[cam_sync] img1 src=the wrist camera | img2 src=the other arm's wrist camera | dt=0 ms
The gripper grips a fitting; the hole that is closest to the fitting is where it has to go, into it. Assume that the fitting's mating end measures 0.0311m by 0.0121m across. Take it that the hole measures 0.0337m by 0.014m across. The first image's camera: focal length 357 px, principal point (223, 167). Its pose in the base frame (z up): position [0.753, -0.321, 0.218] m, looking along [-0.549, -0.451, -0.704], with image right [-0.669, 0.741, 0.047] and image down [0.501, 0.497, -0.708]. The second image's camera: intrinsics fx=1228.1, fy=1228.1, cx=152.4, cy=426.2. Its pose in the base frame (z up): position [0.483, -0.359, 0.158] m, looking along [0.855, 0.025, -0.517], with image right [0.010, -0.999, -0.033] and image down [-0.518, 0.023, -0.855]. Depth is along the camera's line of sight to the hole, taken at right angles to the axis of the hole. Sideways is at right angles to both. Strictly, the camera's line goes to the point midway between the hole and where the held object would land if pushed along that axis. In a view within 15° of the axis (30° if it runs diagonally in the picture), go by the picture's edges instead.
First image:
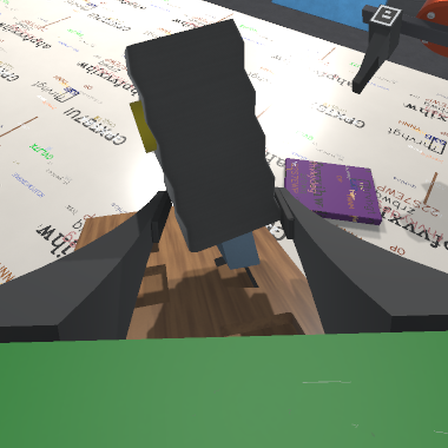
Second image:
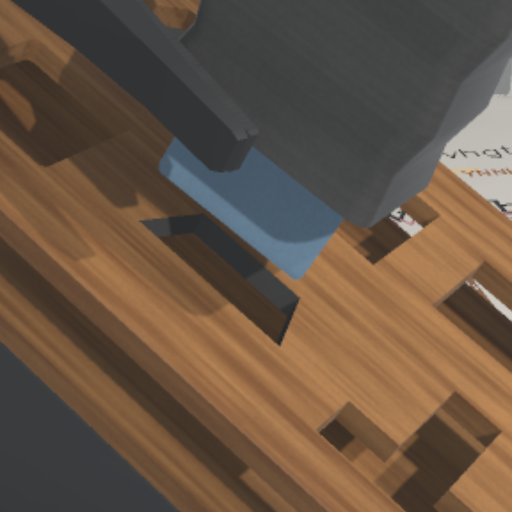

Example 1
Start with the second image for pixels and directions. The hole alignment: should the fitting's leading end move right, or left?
Right

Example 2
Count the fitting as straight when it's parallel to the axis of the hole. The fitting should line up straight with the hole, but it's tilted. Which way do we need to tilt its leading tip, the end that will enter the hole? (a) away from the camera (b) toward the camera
a

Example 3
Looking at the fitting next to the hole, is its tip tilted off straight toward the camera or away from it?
Its tip is tilted off toward the camera.

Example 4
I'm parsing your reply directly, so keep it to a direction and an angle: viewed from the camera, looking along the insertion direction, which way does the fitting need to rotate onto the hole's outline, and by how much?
clockwise 3.9°

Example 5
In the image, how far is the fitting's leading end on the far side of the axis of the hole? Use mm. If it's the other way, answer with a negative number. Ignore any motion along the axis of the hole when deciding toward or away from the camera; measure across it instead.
+0.2
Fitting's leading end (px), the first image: (235, 252)
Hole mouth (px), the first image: (233, 269)
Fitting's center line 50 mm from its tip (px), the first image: (205, 147)
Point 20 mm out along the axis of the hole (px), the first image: (230, 229)
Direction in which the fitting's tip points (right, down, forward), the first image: [0.25, 0.92, 0.31]
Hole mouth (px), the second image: (230, 268)
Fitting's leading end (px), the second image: (240, 218)
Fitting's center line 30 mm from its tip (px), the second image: (337, 70)
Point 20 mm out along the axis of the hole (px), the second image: (280, 185)
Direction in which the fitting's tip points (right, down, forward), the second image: [-0.47, 0.68, 0.56]
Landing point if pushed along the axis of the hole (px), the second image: (215, 259)
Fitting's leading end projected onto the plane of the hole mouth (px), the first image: (236, 272)

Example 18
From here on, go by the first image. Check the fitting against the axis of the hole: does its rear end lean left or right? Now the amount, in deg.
Left, 10.8°

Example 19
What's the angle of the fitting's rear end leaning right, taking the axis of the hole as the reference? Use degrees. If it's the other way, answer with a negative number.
-10.8
